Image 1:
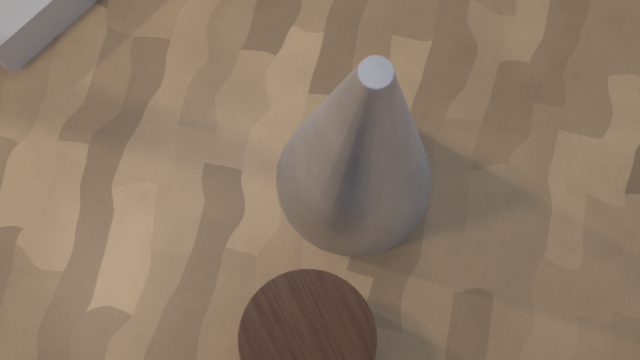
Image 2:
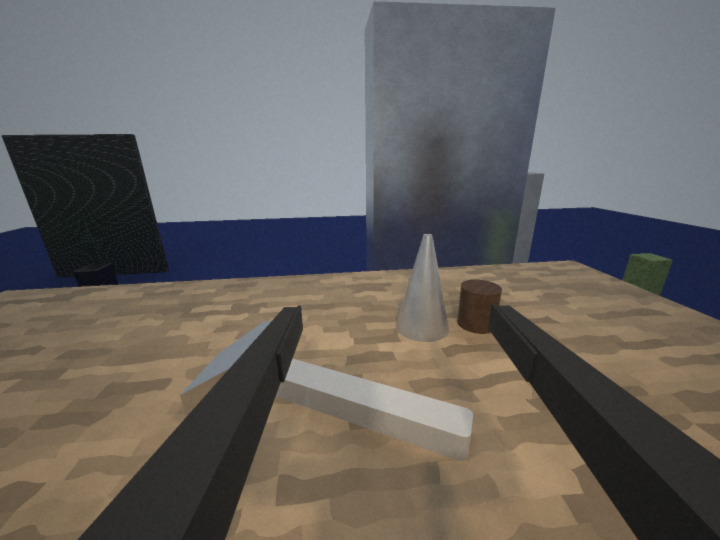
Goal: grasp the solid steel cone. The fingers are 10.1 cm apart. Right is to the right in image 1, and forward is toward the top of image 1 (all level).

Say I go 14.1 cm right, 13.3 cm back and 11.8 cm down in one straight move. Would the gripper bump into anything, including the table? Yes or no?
Yes
